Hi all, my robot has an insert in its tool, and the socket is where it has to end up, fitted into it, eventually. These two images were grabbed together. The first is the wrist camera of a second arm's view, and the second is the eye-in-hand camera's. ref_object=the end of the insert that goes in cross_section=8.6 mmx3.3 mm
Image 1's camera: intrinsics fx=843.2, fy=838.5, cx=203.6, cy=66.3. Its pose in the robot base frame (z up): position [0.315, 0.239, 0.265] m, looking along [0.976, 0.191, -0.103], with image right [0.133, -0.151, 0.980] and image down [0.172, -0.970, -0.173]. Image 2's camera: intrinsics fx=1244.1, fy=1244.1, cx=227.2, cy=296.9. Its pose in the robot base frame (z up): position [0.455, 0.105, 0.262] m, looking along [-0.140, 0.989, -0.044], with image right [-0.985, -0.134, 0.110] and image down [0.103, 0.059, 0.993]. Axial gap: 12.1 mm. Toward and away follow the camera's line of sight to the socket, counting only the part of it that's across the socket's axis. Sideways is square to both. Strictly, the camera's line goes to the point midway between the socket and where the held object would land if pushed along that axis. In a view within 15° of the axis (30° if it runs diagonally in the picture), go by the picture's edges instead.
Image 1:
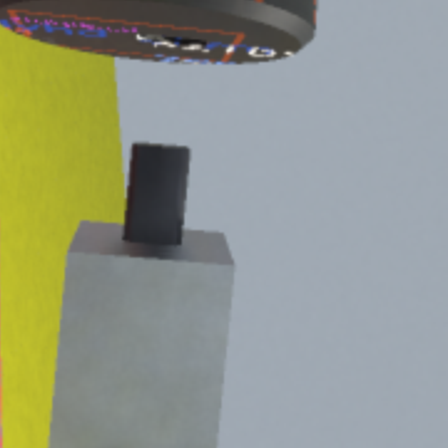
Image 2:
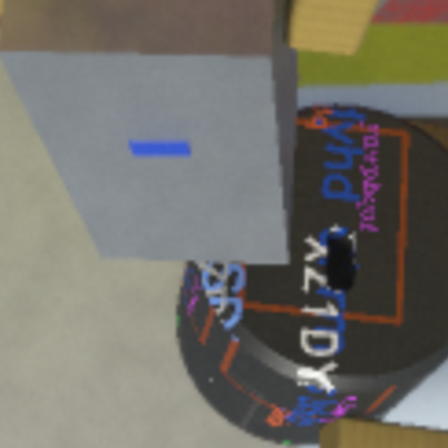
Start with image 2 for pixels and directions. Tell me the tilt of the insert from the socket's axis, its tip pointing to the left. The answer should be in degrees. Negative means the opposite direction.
-10
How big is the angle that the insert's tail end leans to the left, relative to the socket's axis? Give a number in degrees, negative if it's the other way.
+10
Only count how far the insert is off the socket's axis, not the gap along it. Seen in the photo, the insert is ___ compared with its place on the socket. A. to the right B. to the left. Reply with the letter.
B
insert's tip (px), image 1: [161, 145]
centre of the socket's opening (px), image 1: [173, 40]
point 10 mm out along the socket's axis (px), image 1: [165, 119]
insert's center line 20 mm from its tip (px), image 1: [148, 282]
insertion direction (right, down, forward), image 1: [0.09, -0.98, 0.16]
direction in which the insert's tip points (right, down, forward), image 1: [0.10, -1.00, -0.02]
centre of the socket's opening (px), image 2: [340, 258]
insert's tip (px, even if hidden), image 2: [212, 212]
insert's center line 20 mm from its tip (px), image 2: [196, 142]
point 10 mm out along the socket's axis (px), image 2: [356, 232]
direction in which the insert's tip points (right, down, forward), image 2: [0.08, 0.31, 0.95]
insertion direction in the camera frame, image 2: [-0.10, 0.29, 0.95]
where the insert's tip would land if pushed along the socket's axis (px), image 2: [204, 246]
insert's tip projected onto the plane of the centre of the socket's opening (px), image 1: [169, 63]
